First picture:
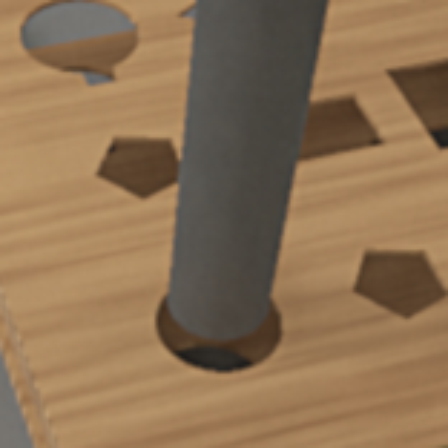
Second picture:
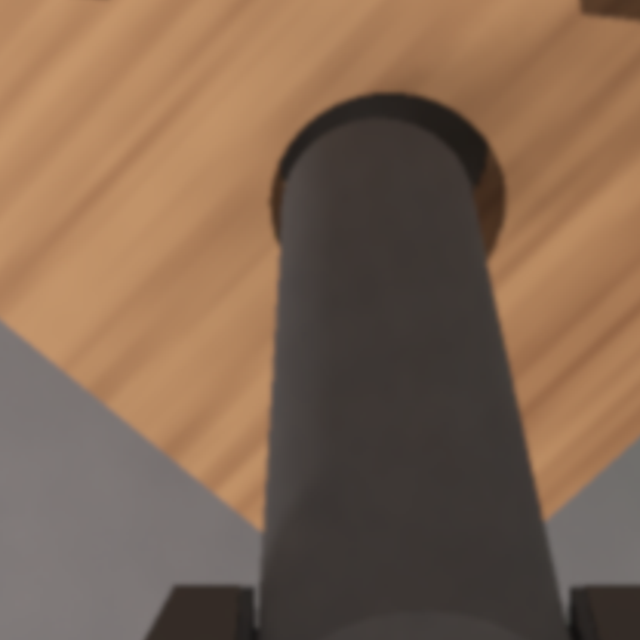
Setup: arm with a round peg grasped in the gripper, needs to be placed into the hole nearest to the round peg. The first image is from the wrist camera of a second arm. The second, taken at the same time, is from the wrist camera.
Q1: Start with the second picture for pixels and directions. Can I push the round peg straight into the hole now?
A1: Yes. It's lined up and straight, so push it straight in.

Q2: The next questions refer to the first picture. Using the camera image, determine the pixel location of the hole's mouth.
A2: (218, 322)

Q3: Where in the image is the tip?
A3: (217, 307)

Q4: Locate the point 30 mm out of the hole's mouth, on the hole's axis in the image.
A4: (235, 211)

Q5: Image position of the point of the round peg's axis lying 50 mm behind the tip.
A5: (247, 103)

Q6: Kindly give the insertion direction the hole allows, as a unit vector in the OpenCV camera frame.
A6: [-0.01, 0.57, 0.82]

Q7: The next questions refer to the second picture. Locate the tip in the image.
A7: (377, 203)

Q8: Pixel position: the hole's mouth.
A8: (388, 205)

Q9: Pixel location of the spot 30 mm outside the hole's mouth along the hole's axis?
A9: (399, 320)

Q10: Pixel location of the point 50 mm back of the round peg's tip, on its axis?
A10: (394, 421)

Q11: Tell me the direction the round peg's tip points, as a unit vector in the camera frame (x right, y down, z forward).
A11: [0.00, -0.35, 0.94]

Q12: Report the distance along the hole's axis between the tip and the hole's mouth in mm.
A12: 2.6 mm

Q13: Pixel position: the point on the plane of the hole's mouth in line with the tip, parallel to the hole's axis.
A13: (376, 194)

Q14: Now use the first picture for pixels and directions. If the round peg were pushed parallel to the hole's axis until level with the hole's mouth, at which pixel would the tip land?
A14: (215, 316)
